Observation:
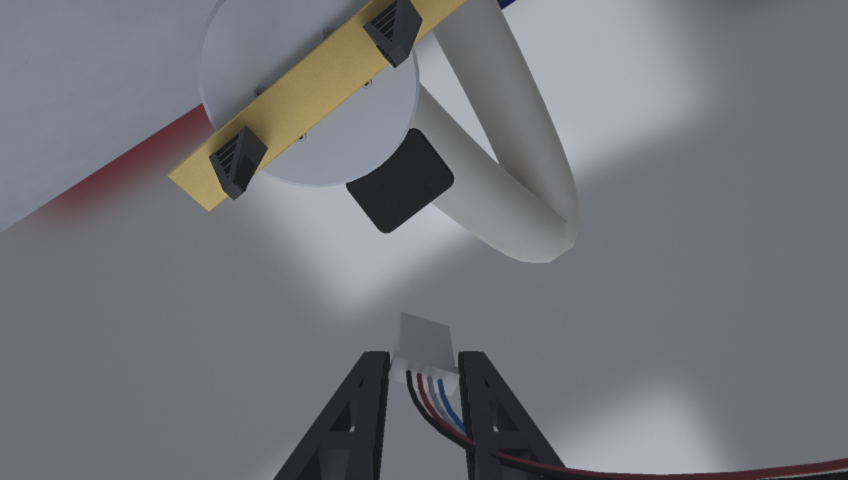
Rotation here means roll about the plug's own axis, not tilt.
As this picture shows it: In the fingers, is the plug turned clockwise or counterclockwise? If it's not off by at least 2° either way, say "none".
clockwise
